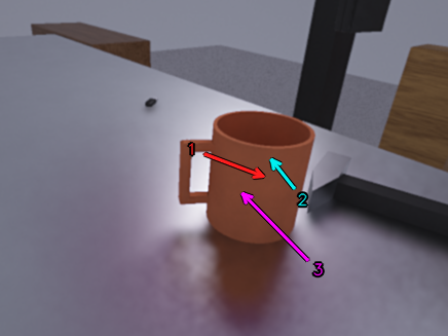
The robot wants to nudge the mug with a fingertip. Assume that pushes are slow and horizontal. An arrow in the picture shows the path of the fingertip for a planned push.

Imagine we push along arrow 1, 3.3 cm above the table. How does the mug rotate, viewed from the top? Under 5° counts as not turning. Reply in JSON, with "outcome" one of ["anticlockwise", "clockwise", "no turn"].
{"outcome": "clockwise"}
